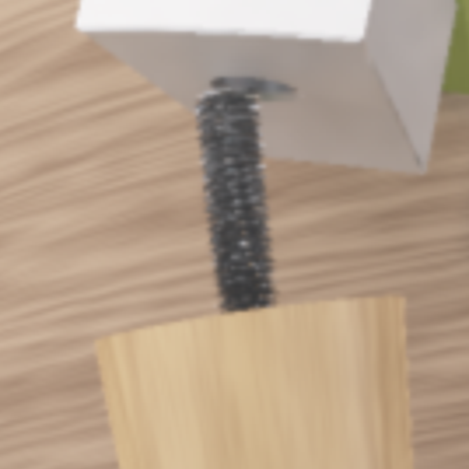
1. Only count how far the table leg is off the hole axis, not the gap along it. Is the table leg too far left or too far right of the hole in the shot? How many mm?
Left, 2.5 mm
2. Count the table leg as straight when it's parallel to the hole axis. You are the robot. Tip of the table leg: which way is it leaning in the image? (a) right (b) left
b
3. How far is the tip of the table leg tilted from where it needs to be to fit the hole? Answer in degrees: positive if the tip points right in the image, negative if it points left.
-15°
